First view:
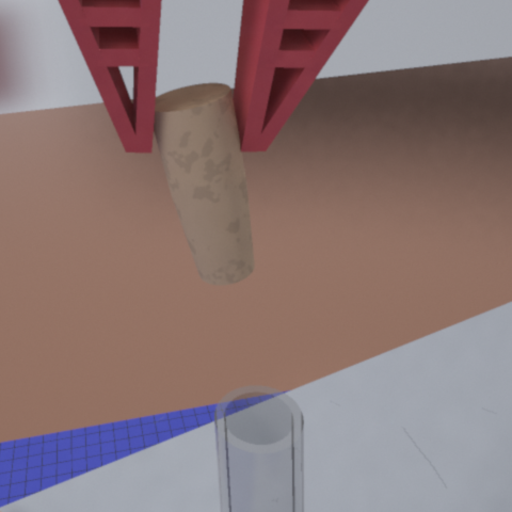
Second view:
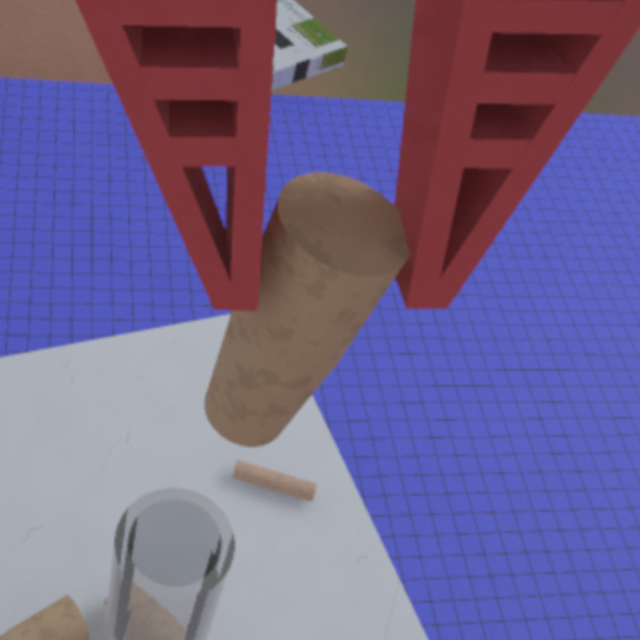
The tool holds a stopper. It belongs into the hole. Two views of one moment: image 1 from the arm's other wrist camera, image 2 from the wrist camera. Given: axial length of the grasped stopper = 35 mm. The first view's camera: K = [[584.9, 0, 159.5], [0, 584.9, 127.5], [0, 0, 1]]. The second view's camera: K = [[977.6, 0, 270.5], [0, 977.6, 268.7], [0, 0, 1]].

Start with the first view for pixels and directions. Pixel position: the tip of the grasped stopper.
[226, 268]
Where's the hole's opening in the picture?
[258, 417]
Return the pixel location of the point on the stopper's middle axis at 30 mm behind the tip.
[194, 124]
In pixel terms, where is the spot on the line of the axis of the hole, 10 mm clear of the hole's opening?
[257, 378]
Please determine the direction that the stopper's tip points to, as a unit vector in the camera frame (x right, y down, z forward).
[0.22, 0.92, 0.31]
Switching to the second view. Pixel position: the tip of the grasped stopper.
[244, 410]
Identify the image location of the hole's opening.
[175, 541]
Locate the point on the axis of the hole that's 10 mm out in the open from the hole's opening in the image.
[182, 510]
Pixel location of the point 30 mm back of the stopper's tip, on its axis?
[327, 256]
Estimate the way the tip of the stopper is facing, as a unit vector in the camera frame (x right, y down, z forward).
[-0.32, 0.65, 0.69]
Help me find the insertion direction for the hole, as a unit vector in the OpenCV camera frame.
[-0.17, 0.66, 0.73]
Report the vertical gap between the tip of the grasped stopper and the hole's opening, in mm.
36.5 mm
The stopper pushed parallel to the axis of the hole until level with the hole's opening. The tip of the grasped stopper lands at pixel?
[209, 541]
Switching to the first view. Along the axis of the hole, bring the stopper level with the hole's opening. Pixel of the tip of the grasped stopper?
[234, 420]
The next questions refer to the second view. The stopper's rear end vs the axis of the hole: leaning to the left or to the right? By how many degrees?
Right, 8°
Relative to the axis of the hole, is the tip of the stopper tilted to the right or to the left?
Left
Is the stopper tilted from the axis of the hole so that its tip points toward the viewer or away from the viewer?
Toward
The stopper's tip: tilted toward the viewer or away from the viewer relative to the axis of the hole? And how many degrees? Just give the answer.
Toward, 3°
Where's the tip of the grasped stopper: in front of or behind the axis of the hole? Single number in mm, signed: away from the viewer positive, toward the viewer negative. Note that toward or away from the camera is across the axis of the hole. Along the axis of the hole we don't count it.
1.3
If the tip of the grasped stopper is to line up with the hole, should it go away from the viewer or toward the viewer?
Toward
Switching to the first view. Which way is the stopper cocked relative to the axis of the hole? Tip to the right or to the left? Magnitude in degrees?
Right, 8°
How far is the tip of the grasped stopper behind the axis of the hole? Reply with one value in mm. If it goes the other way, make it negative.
-1.2
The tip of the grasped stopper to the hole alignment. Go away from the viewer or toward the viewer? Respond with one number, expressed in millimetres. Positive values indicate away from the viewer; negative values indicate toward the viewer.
1.2
